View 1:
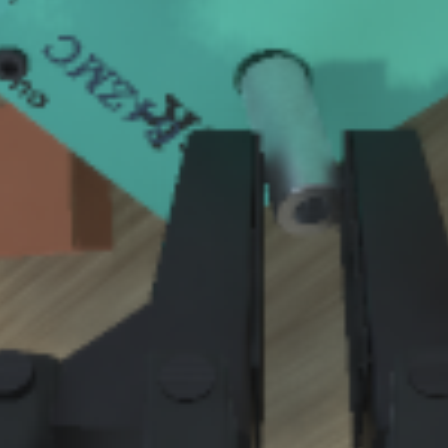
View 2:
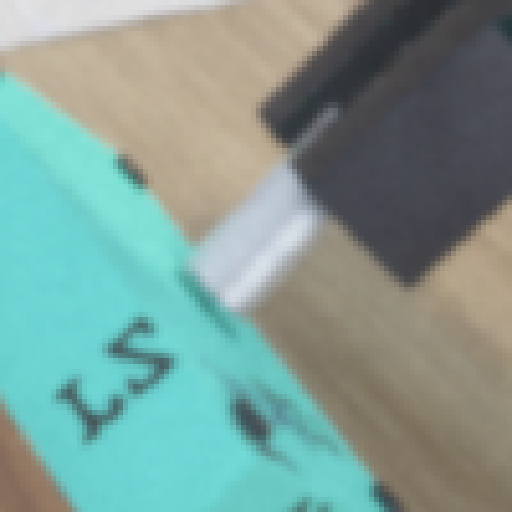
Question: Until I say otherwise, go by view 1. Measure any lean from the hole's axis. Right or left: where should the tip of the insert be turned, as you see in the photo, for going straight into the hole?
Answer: right
